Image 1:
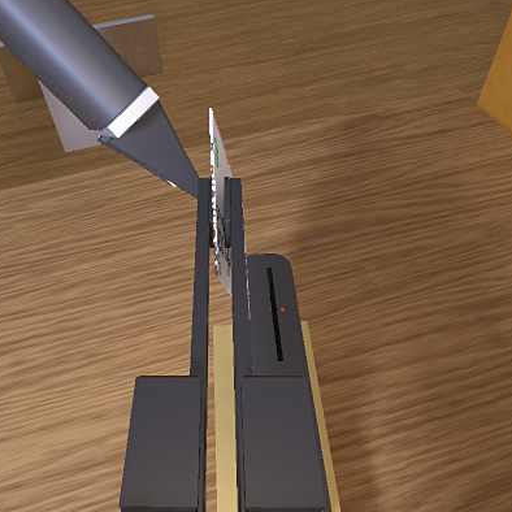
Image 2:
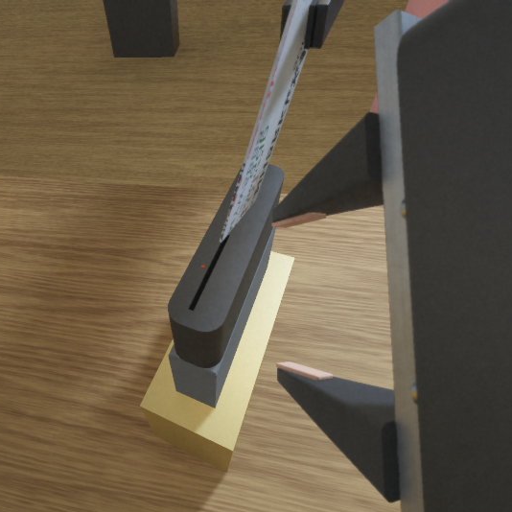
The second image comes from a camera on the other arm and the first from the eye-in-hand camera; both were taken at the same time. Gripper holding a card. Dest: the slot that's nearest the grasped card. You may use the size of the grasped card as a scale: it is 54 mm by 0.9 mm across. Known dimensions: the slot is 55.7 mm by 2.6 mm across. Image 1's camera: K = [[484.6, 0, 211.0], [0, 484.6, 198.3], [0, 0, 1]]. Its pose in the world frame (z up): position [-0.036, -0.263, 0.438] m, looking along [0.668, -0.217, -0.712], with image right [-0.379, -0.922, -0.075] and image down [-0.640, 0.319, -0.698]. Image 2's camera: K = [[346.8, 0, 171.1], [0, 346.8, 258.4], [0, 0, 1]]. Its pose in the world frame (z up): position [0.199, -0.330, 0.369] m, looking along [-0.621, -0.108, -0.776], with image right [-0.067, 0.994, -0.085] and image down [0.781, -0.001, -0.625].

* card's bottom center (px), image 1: [245, 259]
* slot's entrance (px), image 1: [274, 310]
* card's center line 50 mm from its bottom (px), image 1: [230, 224]
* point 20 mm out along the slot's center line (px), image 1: [275, 288]
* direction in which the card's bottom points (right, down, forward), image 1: [0.18, 0.37, 0.91]
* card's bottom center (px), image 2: [239, 218]
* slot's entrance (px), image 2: [210, 269]
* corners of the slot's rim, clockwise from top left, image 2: [225, 233], [229, 235], [193, 310], [188, 308]
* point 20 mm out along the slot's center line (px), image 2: [210, 245]
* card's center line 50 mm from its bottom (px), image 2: [280, 96]
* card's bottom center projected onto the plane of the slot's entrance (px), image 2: [234, 277]
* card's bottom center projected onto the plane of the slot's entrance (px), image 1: [247, 311]

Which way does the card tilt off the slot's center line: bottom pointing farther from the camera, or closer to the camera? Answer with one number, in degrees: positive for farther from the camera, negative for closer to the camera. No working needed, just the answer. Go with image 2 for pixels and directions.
-19

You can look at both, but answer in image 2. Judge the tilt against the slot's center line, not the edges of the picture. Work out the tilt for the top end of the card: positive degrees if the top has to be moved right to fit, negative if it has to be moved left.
-13°

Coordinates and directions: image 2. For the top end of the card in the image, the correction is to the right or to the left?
left

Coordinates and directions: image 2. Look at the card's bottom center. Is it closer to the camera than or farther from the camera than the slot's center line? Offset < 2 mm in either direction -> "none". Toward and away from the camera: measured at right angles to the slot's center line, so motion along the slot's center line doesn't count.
closer

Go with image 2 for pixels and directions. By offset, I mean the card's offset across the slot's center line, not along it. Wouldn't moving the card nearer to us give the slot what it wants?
No

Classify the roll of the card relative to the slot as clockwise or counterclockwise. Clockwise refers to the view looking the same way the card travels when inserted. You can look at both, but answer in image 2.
clockwise
